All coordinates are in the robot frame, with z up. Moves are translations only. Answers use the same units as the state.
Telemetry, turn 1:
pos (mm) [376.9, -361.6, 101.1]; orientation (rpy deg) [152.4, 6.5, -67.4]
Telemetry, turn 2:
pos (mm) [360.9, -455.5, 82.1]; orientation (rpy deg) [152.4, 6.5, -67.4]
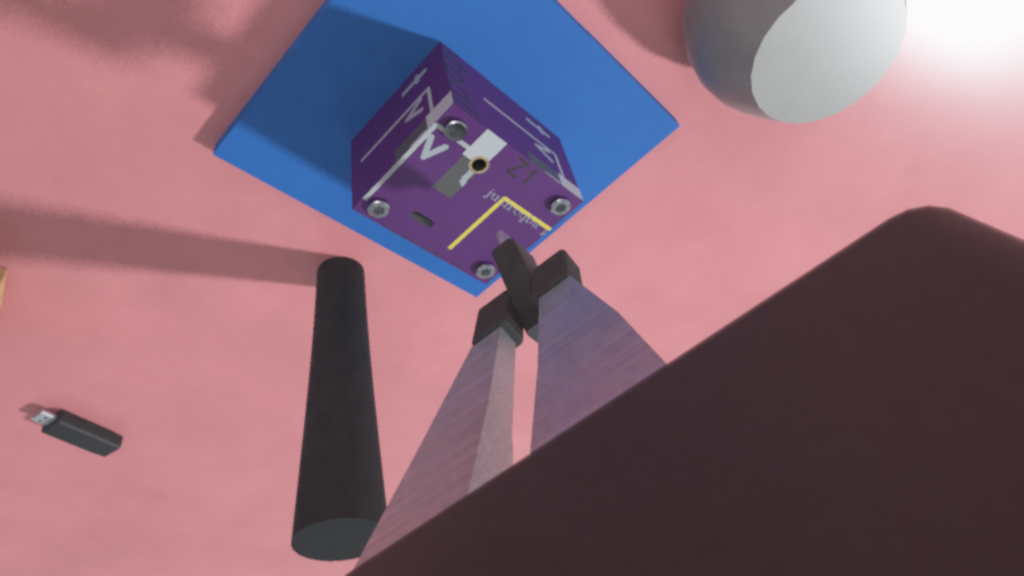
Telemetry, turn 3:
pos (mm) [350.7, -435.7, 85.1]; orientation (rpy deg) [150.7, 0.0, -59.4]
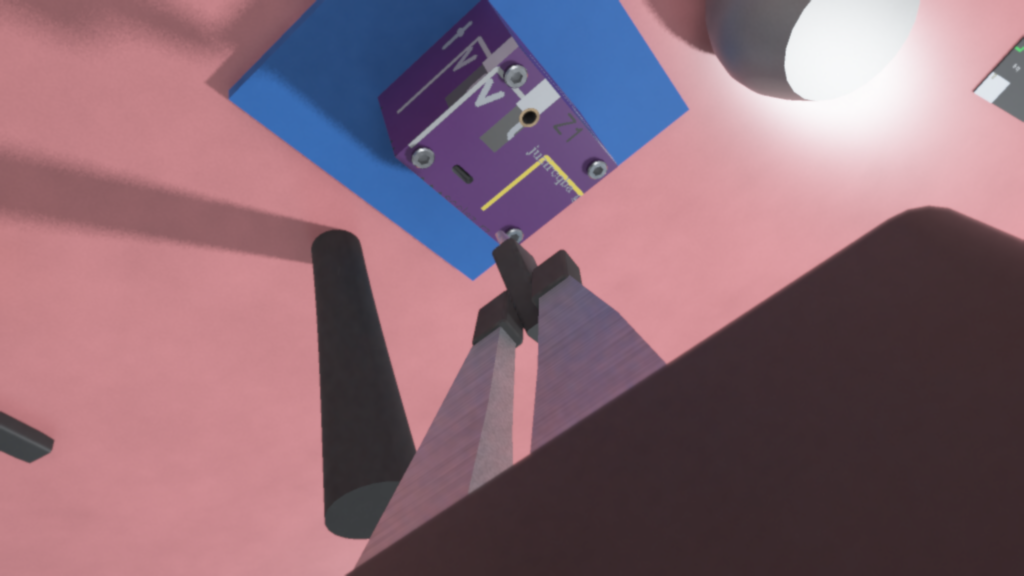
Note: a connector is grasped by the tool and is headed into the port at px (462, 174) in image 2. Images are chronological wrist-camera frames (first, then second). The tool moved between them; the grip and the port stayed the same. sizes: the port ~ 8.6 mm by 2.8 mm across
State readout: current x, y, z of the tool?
[350.7, -435.7, 85.1]
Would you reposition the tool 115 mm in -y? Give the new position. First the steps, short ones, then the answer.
Now at [350.7, -435.7, 85.1]
Move by [0.0, -115.0, 0.0]
x: 350.7 + 0.0 = 350.7
y: -435.7 - 115.0 = -550.7
z: 85.1 + 0.0 = 85.1
Final answer: [350.7, -550.7, 85.1]
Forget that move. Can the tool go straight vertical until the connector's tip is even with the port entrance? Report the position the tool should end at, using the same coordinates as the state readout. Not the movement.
[350.7, -435.7, 62.9]
